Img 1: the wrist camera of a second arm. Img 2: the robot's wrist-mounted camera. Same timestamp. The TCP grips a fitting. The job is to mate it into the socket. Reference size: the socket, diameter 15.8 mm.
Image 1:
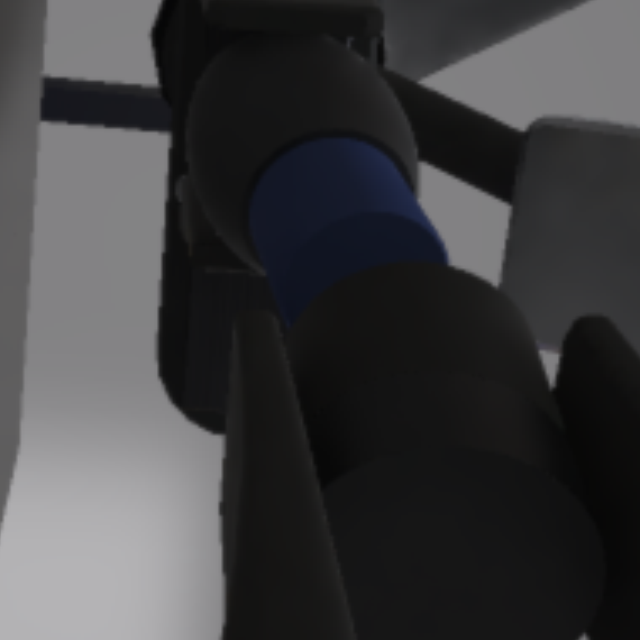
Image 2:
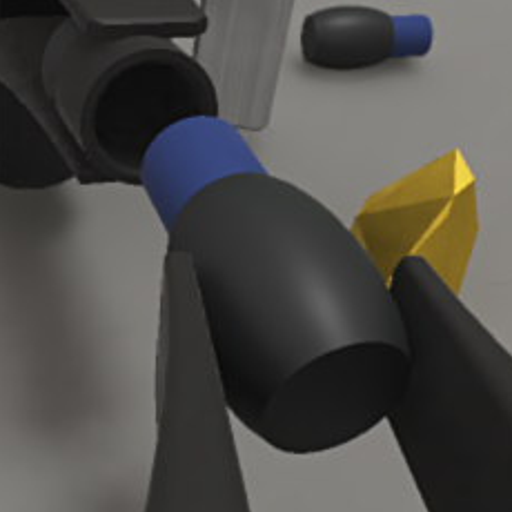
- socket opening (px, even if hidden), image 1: (408, 375)
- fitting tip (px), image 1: (366, 287)
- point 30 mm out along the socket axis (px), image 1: (382, 214)
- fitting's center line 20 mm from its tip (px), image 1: (315, 187)
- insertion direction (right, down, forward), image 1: [-0.07, 0.44, -0.89]
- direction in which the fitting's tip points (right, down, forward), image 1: [0.12, 0.45, -0.88]
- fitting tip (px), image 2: (191, 160)
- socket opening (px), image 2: (150, 119)
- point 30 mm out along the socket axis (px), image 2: (235, 214)
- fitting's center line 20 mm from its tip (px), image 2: (248, 254)
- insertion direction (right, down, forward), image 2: [-0.31, -0.45, 0.84]
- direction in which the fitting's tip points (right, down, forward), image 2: [-0.30, -0.61, 0.73]
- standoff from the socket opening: 8 mm
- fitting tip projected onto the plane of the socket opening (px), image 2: (171, 139)
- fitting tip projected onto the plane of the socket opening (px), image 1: (371, 335)
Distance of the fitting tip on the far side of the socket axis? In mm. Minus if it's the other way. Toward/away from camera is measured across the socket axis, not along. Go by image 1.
-4
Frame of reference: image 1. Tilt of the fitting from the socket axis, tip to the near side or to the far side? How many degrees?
far side, 3°
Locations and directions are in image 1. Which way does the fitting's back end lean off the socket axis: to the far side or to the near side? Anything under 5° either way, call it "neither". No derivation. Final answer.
neither
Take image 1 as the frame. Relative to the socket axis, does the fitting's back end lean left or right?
left
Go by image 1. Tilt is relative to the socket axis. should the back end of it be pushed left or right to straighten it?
right
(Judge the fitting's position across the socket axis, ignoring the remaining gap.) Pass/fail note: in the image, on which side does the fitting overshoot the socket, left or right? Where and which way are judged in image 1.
Left
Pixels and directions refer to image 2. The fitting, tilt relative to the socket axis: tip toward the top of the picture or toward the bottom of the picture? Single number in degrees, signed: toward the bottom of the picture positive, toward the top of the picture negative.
-11
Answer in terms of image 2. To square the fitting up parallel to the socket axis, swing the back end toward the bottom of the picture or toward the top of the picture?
up
